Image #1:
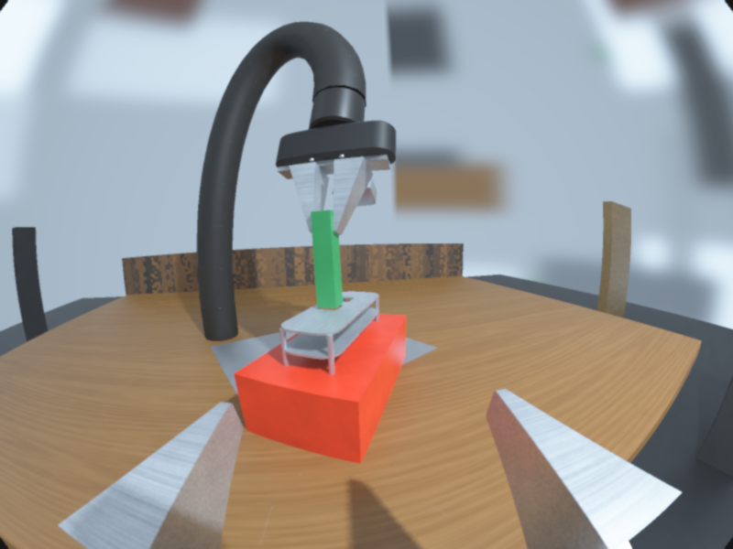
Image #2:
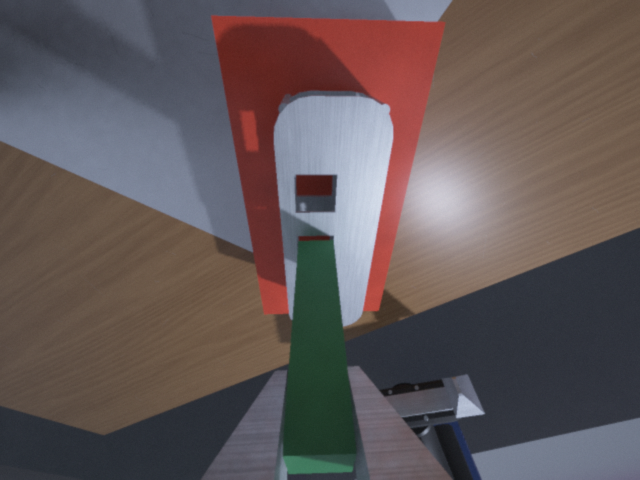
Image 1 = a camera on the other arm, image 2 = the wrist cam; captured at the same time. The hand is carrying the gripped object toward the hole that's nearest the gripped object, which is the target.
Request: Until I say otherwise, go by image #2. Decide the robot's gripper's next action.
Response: Shift the gripped object 0.5 mm to the left and 1.1 mm toward the viewer. Then guide it straight in.
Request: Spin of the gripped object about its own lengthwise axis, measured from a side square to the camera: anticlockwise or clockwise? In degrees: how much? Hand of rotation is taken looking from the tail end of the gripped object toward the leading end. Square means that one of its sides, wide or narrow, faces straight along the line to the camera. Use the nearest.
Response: 1 deg anticlockwise
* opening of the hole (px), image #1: (330, 307)
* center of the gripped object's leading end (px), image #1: (330, 305)
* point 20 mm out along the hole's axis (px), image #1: (329, 288)
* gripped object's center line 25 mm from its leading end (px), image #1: (328, 281)
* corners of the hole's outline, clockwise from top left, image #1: (316, 308), (325, 303), (343, 305), (336, 310)
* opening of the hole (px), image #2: (315, 250)
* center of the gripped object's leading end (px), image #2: (316, 254)
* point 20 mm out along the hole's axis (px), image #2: (316, 272)
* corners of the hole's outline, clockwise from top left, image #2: (296, 236), (333, 235), (332, 263), (298, 264)
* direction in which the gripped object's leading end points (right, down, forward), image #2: [-0.02, -0.60, 0.80]
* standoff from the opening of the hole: 2.3 mm
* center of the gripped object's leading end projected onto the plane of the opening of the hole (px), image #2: (316, 251)
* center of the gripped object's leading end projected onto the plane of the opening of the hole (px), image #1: (330, 307)
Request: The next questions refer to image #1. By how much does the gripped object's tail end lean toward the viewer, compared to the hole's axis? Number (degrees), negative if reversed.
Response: 1
